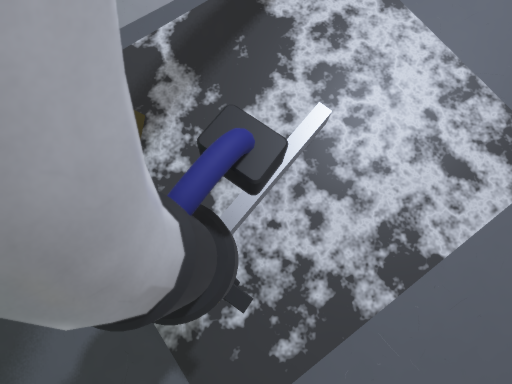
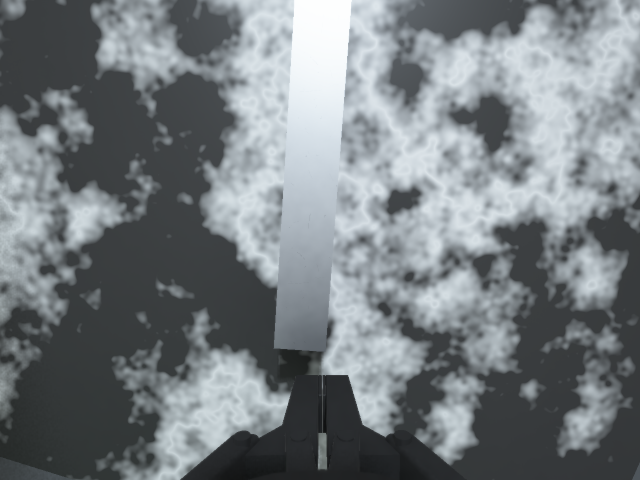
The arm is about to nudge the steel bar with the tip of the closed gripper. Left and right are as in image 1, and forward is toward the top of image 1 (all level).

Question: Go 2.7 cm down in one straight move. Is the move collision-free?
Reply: No.
